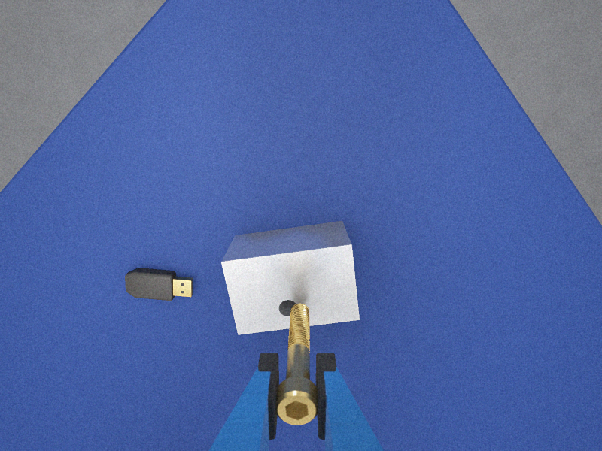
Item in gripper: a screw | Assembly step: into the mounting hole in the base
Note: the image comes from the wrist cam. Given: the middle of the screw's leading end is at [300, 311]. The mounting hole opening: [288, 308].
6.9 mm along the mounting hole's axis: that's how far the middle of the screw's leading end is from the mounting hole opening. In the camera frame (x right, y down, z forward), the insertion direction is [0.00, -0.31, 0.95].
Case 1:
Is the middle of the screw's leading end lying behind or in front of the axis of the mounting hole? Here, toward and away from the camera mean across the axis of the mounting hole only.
In front
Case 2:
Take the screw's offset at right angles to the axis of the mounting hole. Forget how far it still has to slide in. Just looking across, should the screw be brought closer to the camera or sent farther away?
farther away
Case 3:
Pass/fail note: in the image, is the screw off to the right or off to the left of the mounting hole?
Off to the right
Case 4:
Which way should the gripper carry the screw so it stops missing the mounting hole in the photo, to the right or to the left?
It should carry it to the left.
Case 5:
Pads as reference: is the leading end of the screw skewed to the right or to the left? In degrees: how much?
1 degree right
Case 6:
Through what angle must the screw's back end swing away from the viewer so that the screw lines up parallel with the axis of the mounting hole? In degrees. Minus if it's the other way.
-1
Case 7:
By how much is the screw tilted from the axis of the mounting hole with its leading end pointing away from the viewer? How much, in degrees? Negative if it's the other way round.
-1
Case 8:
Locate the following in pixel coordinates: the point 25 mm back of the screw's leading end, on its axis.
[299, 341]
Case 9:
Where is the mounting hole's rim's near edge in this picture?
[288, 300]
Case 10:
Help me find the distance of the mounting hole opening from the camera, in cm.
19.8 cm
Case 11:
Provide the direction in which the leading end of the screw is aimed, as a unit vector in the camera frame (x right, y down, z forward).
[0.02, -0.32, 0.95]
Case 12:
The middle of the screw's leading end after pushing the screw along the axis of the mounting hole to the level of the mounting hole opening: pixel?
[300, 304]
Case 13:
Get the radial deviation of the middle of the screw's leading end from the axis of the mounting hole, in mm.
7
